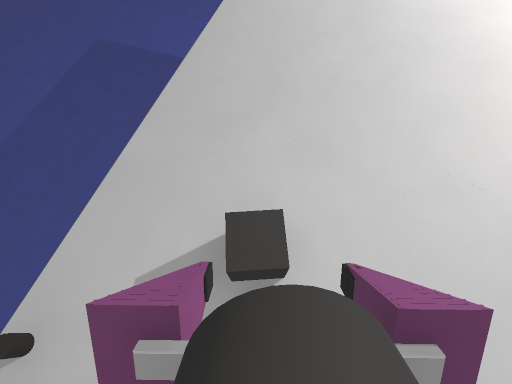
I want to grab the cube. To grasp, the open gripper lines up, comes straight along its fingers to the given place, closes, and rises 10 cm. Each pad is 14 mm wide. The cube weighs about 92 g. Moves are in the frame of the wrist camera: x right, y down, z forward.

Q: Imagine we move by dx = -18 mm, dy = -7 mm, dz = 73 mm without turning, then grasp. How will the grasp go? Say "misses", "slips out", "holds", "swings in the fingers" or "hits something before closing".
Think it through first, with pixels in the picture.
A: Open fingertips: [204, 238] and [290, 239]
Their height above the table: 33 mm
Way in: clear.
The fingers overlap it by 25 mm from their tips.
Width at the pads: 46 mm
Once gripped, the pads press on it head-on.
Weight: about 92 g
Center of mass: [256, 246]
The pads can hold that.
Answer: holds
